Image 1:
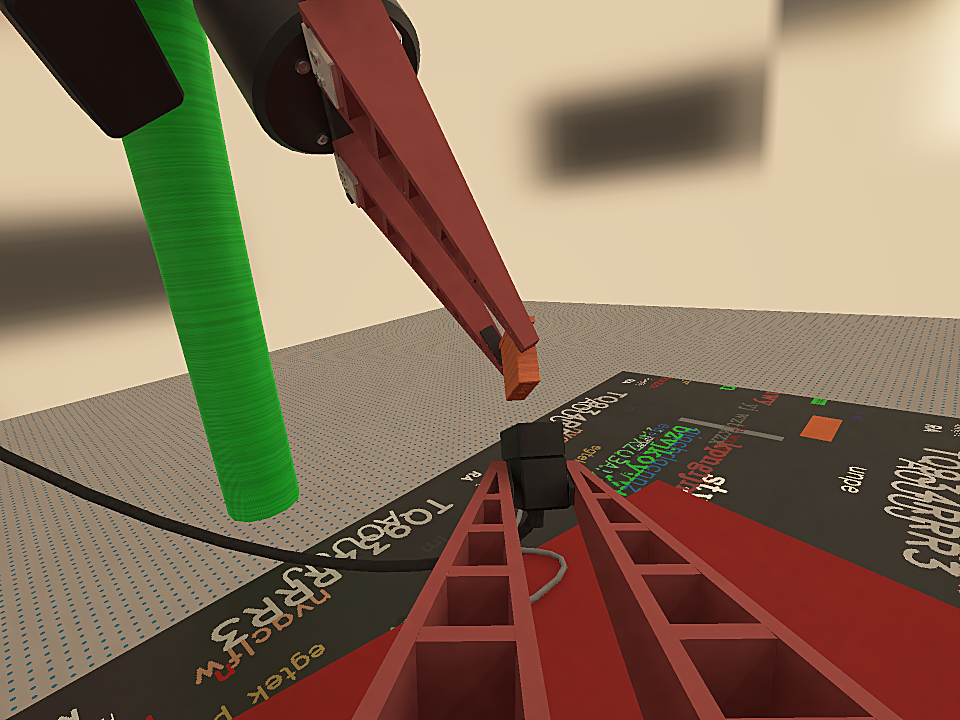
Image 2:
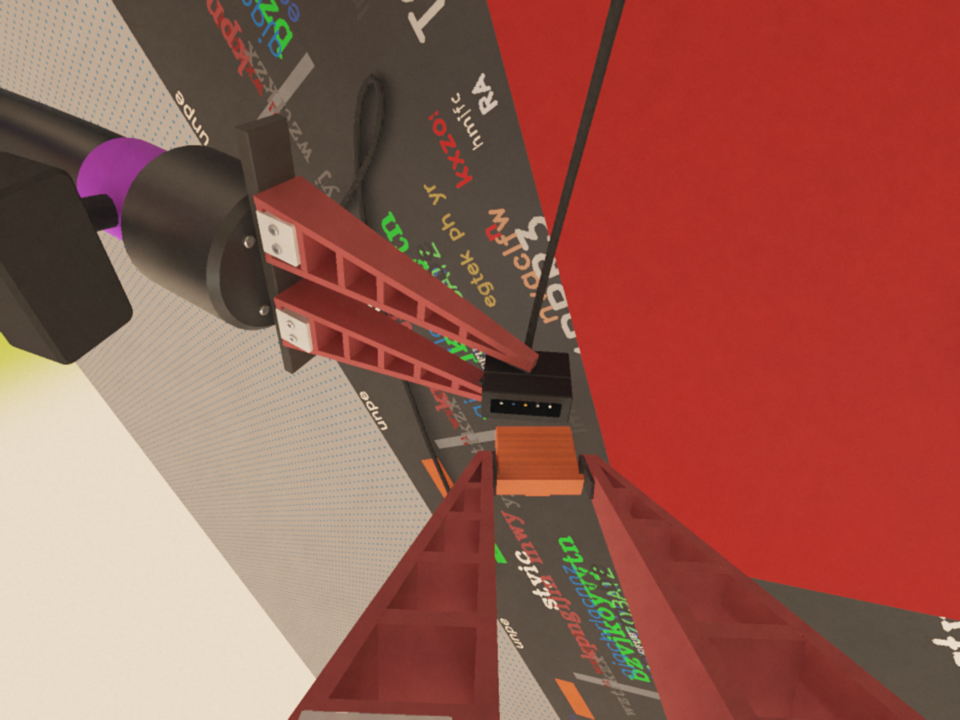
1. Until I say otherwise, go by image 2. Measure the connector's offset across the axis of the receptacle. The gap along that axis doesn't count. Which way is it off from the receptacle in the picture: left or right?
Right
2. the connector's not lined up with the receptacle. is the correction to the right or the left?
to the left
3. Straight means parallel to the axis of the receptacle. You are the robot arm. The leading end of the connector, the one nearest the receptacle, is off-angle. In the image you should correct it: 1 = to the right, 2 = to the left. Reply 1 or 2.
1
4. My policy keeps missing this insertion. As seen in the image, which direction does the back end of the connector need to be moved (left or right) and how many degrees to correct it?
Left, 5 degrees
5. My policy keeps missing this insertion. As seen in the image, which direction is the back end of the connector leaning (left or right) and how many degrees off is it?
Right, 5 degrees
